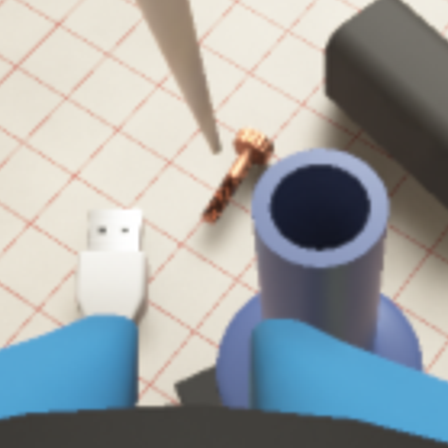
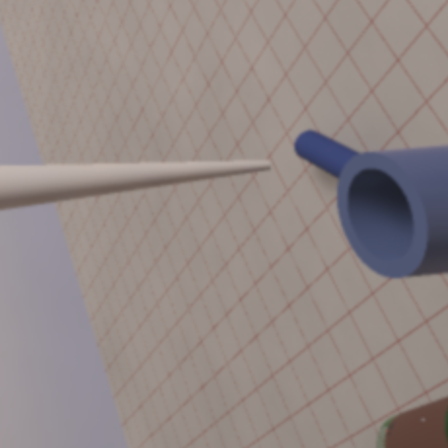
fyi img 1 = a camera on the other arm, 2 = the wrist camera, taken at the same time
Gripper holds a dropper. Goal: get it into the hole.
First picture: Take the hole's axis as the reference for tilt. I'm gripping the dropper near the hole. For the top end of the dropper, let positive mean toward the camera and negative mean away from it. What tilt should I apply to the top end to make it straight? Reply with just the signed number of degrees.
-2

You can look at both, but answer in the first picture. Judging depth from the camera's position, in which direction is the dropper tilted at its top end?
Toward the camera's position

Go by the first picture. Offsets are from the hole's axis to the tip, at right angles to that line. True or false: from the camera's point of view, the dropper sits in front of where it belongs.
False

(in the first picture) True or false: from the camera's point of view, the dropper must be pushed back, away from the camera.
False

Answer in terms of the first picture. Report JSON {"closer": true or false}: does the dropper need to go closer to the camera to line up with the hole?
{"closer": true}

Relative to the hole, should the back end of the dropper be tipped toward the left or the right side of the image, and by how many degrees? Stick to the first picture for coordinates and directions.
Toward the right side, 6 degrees

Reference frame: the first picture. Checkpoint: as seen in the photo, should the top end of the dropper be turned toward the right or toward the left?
right

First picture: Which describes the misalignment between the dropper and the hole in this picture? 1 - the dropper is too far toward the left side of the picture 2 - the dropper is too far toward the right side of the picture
1

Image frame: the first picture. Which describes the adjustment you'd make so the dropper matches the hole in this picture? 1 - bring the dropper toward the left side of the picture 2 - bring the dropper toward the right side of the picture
2
